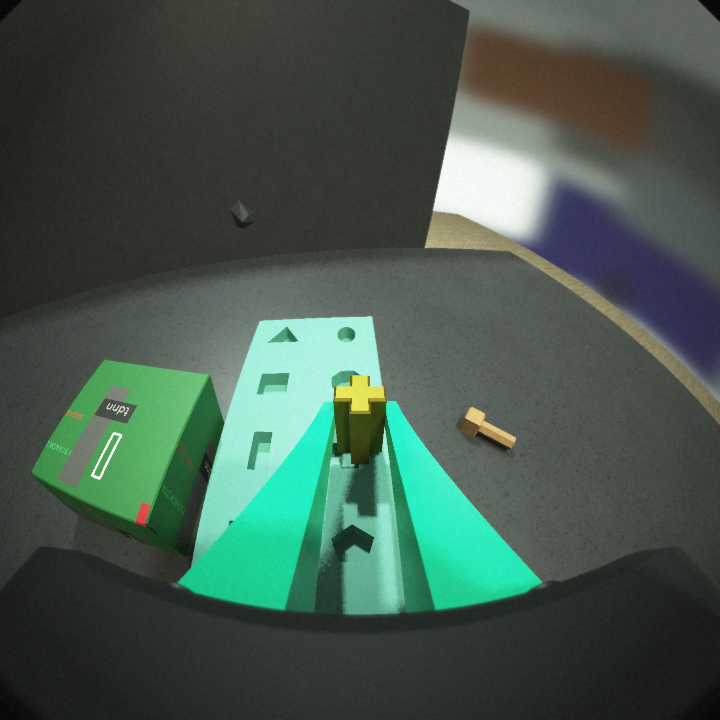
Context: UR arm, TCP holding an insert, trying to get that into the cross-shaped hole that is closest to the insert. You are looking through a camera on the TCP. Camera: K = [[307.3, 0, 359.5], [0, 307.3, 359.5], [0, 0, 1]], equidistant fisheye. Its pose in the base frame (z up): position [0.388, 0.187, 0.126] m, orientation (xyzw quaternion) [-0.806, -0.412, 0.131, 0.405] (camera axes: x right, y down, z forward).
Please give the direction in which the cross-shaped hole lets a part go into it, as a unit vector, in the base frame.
[0.07, 0.10, -0.99]
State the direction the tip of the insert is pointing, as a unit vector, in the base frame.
[0.07, 0.10, -0.99]
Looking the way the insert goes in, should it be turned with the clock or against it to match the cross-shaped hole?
Against it
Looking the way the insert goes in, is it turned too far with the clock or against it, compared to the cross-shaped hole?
With it
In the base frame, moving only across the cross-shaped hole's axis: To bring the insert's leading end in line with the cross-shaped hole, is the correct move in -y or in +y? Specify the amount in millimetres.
3.6 mm -y
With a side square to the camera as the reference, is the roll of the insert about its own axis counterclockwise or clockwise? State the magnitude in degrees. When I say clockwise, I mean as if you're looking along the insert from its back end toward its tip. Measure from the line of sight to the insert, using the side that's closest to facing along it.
0°
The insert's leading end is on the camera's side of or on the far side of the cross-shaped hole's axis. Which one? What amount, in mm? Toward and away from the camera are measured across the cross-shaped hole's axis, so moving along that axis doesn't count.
0.2 mm to the far side
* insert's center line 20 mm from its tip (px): (360, 416)
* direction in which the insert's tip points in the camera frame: [0.00, 0.76, 0.65]
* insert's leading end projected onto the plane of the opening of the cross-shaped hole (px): (360, 449)
